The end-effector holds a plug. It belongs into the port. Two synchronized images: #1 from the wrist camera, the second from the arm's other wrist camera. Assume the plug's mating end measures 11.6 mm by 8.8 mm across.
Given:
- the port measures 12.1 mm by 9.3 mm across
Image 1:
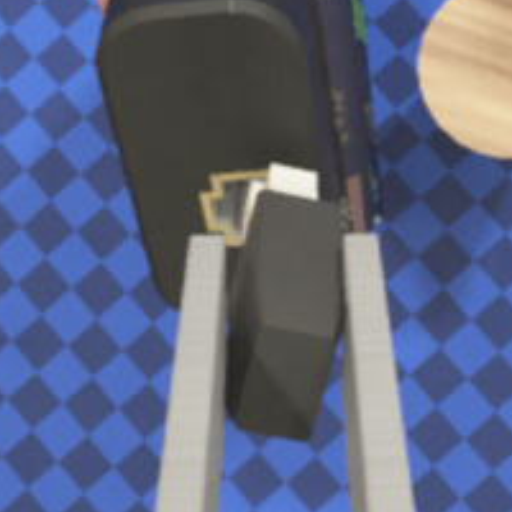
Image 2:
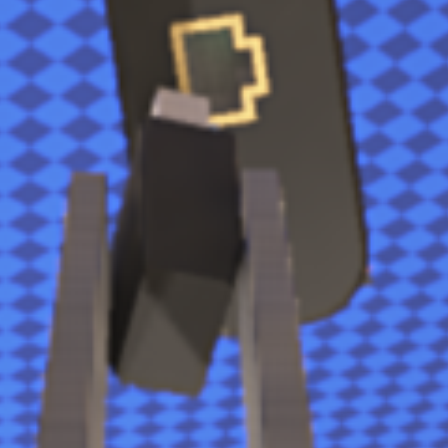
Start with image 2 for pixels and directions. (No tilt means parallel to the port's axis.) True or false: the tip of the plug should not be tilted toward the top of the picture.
True
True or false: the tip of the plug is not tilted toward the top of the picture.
False
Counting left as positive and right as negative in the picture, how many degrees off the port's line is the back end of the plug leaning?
2°
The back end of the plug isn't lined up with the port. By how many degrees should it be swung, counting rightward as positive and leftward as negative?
+2°
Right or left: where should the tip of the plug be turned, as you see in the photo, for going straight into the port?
left
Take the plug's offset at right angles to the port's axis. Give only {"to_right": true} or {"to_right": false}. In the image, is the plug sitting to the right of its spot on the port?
{"to_right": false}
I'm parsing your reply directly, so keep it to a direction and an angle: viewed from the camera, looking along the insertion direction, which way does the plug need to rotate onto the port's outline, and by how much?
counterclockwise 22°
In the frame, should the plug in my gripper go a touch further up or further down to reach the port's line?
up
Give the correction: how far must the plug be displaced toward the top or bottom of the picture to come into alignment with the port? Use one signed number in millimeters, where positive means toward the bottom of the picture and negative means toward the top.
-6.7 mm
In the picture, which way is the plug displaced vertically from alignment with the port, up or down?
Down
